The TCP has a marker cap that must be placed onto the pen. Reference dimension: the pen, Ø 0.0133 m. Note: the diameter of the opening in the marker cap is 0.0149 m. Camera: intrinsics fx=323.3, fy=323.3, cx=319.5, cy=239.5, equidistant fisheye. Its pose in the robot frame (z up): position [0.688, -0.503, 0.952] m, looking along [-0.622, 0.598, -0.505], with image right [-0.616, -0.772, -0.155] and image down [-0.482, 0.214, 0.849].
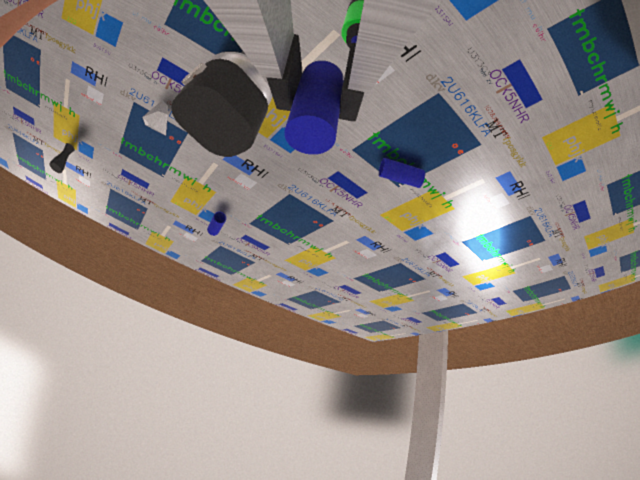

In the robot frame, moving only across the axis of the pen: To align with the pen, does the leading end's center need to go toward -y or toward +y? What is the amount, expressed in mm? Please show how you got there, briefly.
Move to the right ≈ 11.4 mm, along [-0.74, -0.67, 0.00]
Move further from the camera ≈ -3.9 mm, along [-0.67, 0.74, 0.00]
y: 11.4 × -0.67 + -3.9 × 0.74 = -10.5 mm
Answer: -y, 10.5 mm
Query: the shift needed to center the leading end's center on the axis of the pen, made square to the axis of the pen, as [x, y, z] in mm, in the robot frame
[-5.9, -10.5, 0.0]
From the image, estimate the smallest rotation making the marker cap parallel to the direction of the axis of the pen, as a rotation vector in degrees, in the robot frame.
[-2, 1, 0]
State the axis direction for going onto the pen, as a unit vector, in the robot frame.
[0.00, 0.00, -1.00]
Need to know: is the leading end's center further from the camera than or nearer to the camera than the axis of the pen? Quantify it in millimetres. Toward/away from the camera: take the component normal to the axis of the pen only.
Further, 3.9 mm
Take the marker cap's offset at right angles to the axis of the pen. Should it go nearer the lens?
Yes
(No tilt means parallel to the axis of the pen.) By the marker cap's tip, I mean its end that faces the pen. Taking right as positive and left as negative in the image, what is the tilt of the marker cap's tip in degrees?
-2°
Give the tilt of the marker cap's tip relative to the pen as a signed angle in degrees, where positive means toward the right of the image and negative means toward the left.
-2°
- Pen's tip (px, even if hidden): (357, 46)
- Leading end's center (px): (322, 77)
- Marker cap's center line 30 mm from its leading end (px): (313, 121)
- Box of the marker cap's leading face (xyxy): [302, 60, 343, 94]
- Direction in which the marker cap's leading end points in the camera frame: [0.12, -0.86, 0.51]
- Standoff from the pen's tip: 30.0 mm
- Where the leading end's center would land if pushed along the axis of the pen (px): (332, 48)
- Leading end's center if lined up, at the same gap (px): (352, 76)
